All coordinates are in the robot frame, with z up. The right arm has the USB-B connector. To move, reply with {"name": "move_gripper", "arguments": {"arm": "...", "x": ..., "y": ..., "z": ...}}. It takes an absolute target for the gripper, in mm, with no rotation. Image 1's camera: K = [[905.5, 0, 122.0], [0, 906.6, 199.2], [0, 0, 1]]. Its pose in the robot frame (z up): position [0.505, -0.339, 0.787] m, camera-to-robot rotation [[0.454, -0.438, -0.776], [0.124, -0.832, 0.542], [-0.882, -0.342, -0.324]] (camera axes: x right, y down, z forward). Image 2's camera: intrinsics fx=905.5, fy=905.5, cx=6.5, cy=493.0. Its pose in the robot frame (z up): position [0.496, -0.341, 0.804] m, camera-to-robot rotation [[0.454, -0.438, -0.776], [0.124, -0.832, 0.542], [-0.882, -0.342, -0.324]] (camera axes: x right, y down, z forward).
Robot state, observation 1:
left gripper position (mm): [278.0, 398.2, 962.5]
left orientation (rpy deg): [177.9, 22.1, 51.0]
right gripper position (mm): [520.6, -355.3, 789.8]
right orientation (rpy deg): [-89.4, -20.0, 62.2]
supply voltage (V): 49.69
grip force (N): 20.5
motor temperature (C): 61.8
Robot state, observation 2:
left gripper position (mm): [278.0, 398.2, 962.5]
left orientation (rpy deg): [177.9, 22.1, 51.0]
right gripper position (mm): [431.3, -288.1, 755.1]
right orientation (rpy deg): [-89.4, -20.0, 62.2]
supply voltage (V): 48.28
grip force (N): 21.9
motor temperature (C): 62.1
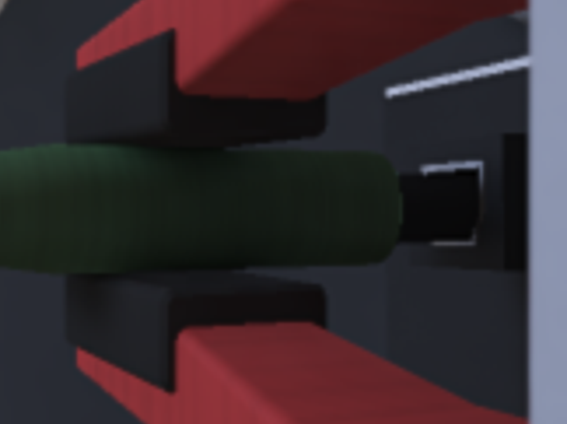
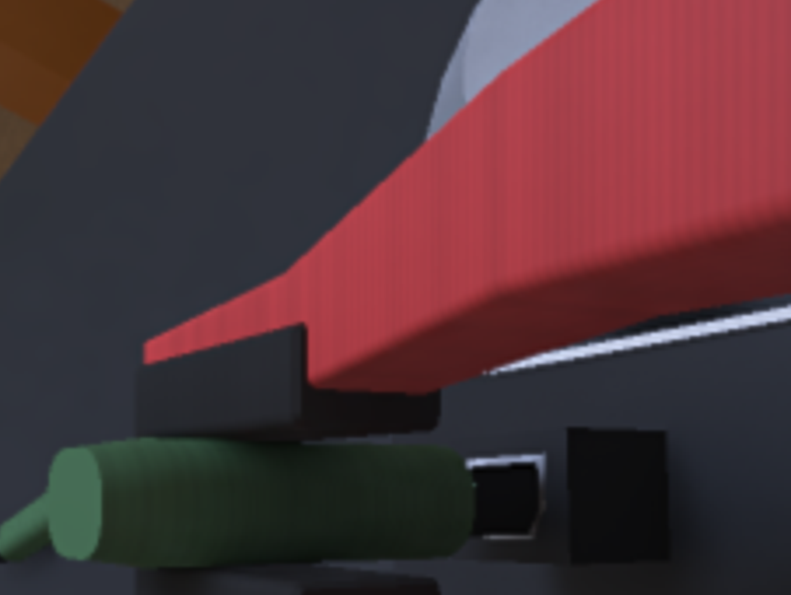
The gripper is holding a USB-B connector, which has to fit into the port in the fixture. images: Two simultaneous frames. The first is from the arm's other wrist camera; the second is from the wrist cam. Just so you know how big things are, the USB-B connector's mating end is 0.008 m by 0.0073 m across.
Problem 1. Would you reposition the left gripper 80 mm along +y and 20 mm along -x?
{"name": "move_gripper", "arguments": {"arm": "left", "x": 258.0, "y": 478.2, "z": 962.5}}

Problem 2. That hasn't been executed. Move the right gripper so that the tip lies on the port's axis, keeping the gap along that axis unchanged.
{"name": "move_gripper", "arguments": {"arm": "right", "x": 431.0, "y": -287.5, "z": 755.2}}

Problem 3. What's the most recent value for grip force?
21.9 N
